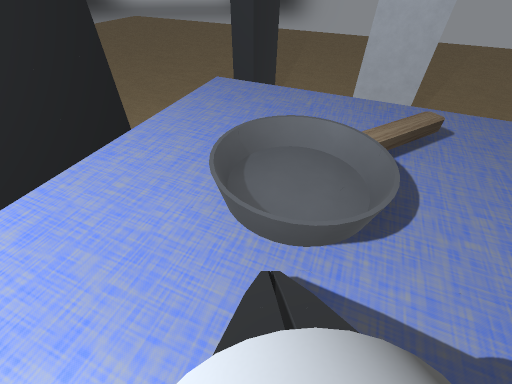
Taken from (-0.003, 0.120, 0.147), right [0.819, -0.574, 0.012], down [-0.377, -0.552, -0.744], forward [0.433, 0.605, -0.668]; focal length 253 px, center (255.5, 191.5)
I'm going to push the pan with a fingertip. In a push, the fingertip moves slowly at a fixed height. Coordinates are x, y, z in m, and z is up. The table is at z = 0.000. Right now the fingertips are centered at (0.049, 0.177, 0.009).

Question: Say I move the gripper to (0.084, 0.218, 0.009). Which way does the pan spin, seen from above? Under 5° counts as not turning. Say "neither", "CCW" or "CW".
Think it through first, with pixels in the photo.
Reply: The push goes from (270, 278) to (273, 212).
In the photo, it goes mostly up.
The center of mass is at (306, 174).
The push's line passes left of the center of mass.
Pushing up, left of the center of mass, turns it clockwise.
Answer: CW

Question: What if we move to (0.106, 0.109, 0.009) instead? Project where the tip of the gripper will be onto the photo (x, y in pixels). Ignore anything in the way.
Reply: (437, 320)
